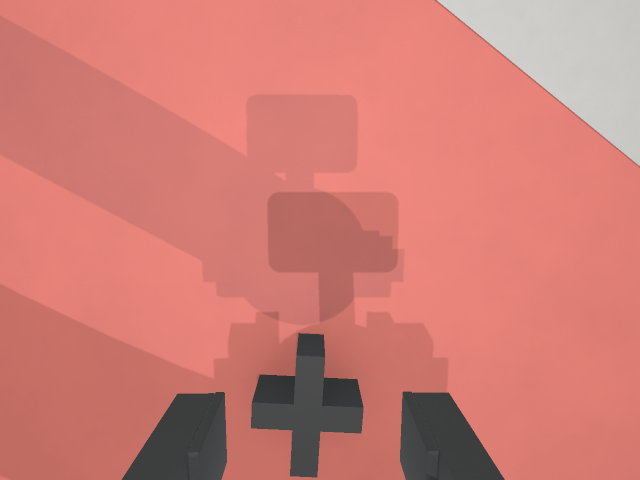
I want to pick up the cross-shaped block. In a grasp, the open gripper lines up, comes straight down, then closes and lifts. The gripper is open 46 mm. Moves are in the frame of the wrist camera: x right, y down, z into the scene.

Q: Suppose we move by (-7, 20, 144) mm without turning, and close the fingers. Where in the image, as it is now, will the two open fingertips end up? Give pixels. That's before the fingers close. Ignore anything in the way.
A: (269, 347) and (341, 347)

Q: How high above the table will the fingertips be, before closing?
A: 6 mm

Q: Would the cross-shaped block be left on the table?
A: No

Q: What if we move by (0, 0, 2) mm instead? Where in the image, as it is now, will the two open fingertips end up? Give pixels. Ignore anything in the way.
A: (228, 423) and (399, 422)

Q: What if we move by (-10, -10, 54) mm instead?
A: (233, 337) and (347, 337)

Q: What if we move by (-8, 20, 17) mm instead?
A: (212, 464) and (361, 463)

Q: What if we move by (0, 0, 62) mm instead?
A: (262, 355) and (370, 355)

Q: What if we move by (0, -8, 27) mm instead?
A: (246, 364) and (383, 363)

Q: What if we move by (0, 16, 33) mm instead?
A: (249, 426) and (380, 426)

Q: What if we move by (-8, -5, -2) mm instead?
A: (195, 411) and (373, 411)

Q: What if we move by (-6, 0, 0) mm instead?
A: (204, 426) and (378, 425)
